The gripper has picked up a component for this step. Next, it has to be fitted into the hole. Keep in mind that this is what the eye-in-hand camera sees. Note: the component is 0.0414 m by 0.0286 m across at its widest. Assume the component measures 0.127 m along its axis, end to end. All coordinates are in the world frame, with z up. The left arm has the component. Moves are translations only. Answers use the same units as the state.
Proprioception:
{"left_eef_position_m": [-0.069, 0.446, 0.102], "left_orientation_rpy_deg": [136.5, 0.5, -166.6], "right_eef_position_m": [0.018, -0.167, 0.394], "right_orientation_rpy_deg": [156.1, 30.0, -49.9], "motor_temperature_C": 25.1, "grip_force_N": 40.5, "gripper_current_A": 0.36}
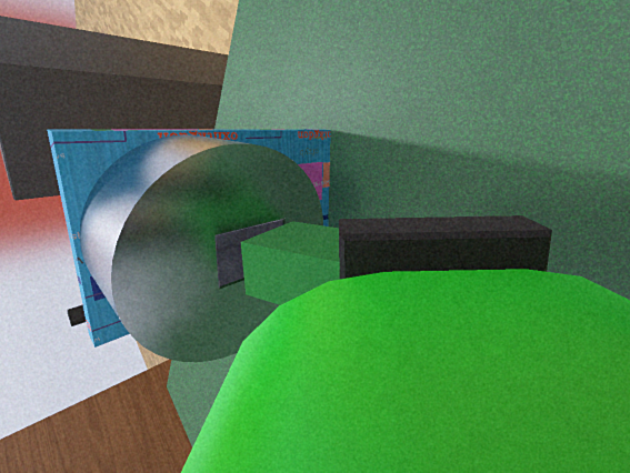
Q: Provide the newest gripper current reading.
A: 0.36 A
